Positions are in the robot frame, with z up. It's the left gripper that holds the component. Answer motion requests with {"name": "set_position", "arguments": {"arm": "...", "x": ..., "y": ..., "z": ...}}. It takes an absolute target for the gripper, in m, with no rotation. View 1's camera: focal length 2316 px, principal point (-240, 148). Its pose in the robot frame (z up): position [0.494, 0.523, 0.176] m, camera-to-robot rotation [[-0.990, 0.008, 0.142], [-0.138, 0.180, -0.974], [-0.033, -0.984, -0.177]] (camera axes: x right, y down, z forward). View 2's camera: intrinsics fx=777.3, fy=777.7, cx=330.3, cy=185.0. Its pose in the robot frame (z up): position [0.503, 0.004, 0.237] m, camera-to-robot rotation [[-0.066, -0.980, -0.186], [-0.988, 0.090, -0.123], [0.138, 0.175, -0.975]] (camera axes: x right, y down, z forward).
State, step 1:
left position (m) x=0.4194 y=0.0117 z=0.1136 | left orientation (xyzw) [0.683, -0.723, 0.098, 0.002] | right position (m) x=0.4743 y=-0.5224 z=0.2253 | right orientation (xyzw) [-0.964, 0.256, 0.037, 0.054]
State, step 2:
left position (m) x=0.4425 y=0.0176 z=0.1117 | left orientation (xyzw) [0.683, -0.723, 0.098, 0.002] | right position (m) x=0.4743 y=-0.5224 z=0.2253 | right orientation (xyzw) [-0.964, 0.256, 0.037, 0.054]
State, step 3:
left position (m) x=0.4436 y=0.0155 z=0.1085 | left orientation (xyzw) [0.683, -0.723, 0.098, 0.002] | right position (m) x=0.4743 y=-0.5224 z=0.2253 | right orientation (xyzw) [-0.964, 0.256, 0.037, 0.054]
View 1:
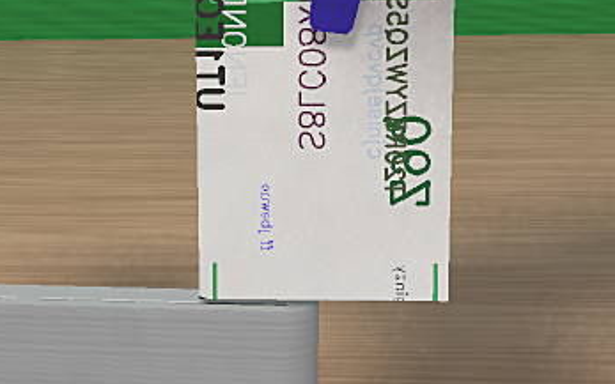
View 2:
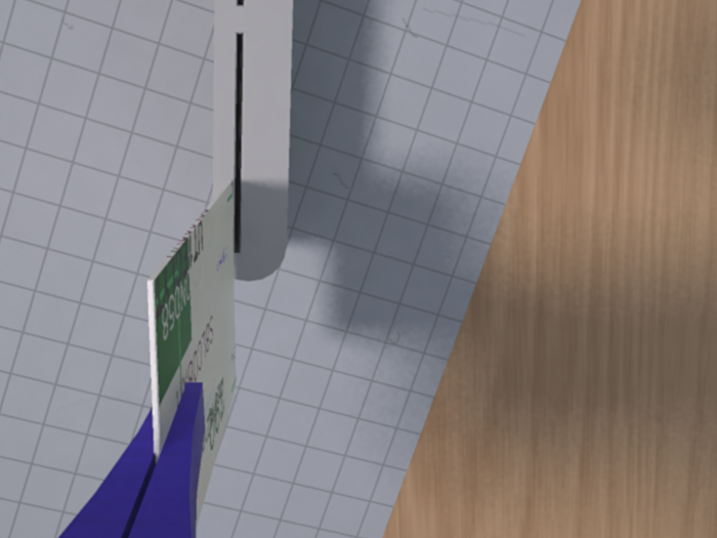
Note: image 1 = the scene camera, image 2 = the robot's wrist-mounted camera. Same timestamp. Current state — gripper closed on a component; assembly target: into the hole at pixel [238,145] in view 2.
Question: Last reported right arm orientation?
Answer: [-0.964, 0.256, 0.037, 0.054]

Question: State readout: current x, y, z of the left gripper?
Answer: x=0.4436 y=0.0155 z=0.1085

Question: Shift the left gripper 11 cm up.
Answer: {"name": "set_position", "arguments": {"arm": "left", "x": 0.4436, "y": 0.0155, "z": 0.2185}}
